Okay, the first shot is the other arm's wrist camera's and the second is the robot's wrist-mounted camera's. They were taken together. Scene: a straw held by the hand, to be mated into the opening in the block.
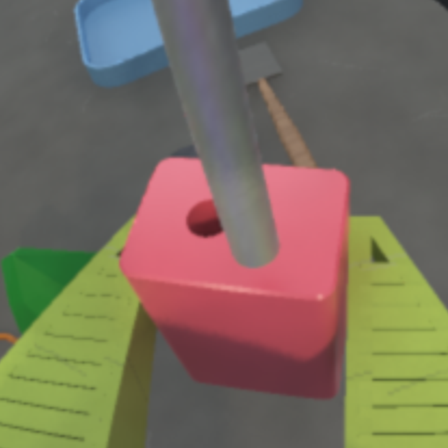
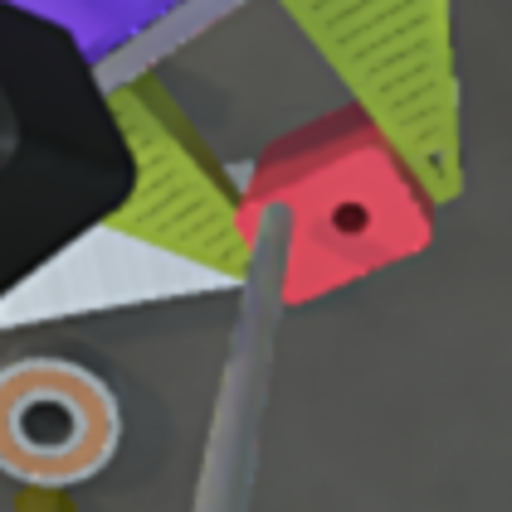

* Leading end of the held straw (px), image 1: x=255, y=247
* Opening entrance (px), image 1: x=208, y=218
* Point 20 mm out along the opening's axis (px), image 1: x=173, y=99
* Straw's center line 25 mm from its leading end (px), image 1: x=204, y=58
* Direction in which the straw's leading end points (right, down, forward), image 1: [0.04, 0.64, 0.77]
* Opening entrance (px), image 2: x=351, y=218
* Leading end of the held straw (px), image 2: x=278, y=216
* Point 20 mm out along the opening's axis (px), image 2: x=341, y=264
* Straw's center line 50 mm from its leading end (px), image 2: x=250, y=356
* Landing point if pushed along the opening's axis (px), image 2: x=282, y=204
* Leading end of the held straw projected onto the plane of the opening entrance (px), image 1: x=262, y=274
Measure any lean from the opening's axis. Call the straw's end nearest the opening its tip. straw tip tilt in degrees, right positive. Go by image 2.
-3
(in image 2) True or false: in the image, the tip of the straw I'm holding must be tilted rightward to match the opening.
True
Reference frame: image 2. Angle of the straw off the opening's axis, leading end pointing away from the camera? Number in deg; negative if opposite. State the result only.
1
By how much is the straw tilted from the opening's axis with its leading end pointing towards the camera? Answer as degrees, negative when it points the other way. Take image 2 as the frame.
-1
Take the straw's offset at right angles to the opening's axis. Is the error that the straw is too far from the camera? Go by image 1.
No
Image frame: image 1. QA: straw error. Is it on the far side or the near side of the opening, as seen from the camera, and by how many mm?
Near side, 10.1 mm
